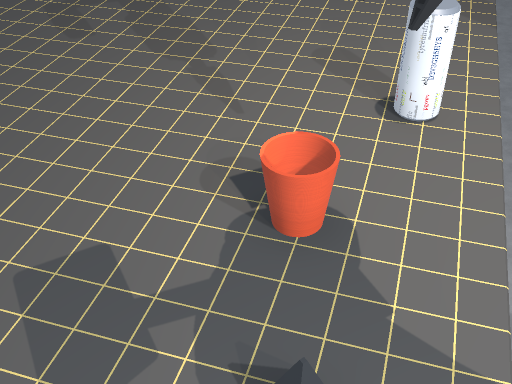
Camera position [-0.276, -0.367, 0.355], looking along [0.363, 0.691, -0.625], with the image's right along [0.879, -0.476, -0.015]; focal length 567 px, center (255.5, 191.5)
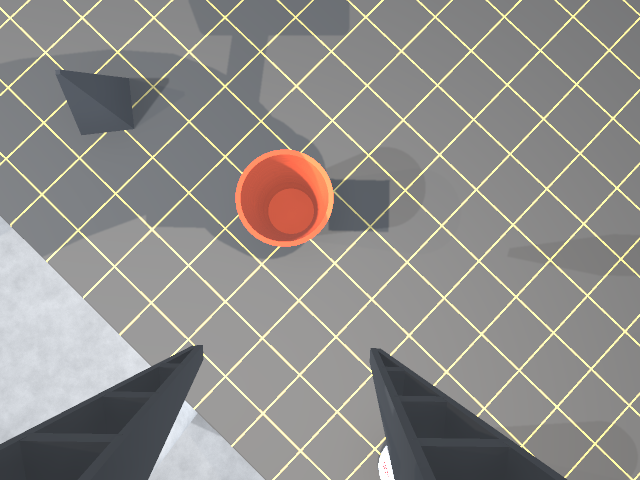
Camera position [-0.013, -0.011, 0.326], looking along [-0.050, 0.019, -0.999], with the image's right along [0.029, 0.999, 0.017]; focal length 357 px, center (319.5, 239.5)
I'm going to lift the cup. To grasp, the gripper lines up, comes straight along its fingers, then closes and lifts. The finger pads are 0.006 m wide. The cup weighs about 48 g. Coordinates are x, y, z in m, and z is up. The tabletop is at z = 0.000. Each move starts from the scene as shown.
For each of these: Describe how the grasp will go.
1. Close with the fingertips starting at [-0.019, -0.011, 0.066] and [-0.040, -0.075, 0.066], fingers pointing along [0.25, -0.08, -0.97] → It slips out as the fingers close.
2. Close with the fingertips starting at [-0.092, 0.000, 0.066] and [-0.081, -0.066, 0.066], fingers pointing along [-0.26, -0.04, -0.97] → It slips out as the fingers close.
